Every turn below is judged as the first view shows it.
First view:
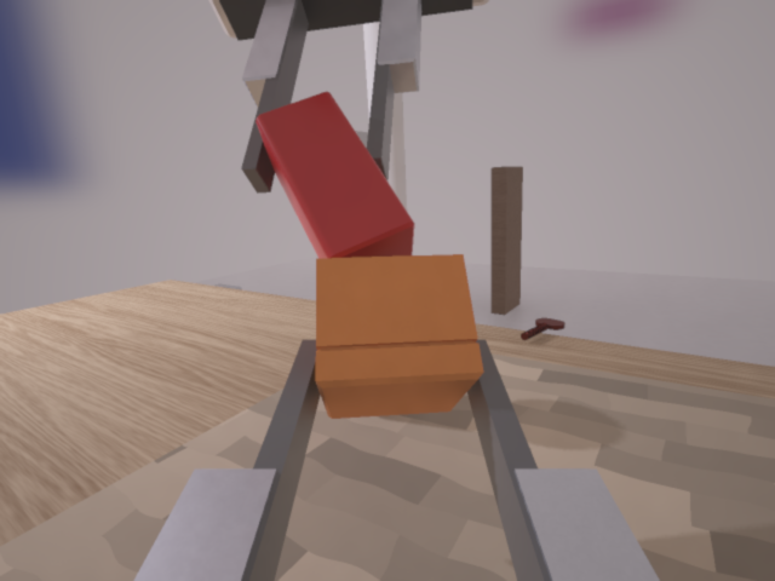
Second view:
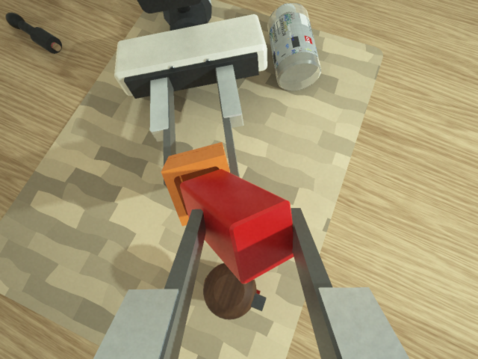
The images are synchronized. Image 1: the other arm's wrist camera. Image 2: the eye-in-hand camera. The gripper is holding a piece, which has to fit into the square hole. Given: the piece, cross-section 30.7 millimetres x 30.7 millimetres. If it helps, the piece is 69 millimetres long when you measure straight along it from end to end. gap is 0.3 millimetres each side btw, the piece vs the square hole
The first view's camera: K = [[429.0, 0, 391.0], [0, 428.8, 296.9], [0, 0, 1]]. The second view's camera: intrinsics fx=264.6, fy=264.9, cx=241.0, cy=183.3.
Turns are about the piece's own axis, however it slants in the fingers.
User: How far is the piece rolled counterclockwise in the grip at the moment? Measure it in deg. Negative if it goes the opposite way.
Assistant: -10.3
